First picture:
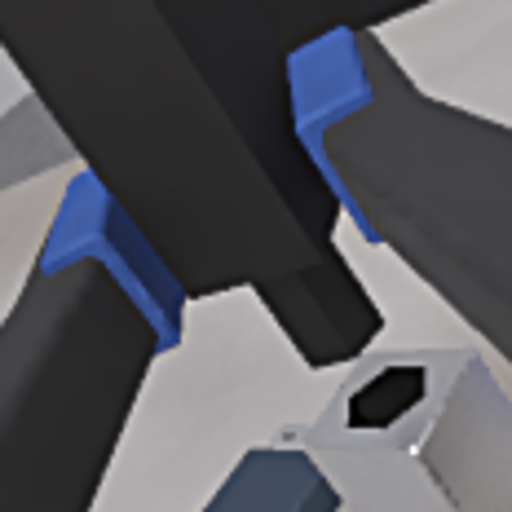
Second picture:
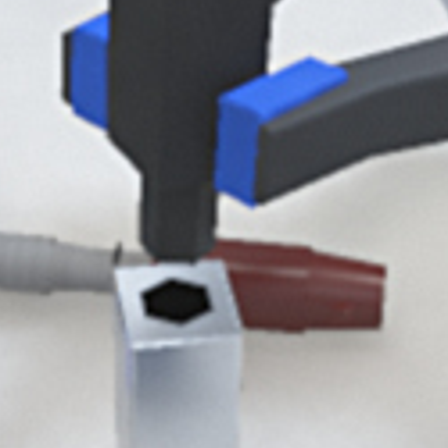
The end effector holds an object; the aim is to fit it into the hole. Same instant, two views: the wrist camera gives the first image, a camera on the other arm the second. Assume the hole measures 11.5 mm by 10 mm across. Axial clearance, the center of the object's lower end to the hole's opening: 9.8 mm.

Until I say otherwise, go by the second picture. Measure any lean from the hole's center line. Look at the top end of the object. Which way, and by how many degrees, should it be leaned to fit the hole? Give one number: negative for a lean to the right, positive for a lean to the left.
+2°
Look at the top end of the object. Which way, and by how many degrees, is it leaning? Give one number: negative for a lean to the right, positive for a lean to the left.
-2°
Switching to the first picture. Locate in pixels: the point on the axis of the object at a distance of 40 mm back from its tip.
x=142, y=40
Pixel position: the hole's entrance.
x=386, y=396
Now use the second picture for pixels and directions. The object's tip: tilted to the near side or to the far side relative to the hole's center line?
Near side
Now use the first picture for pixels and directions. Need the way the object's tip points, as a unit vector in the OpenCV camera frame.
[0.51, 0.80, 0.31]
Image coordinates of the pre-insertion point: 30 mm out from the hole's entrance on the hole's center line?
x=248, y=193
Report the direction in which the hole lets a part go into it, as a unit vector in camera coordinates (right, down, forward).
[0.52, 0.82, 0.24]
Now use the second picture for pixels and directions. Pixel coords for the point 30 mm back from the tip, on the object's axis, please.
x=186, y=56
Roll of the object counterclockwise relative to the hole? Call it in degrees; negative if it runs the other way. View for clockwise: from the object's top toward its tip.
18
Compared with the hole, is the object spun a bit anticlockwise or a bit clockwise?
anticlockwise
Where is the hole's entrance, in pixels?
x=176, y=301
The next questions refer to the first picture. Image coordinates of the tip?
x=343, y=336
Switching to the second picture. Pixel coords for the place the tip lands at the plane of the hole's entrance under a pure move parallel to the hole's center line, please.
x=176, y=301
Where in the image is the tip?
x=176, y=246
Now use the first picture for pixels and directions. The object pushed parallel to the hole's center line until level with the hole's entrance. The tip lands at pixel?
x=385, y=396
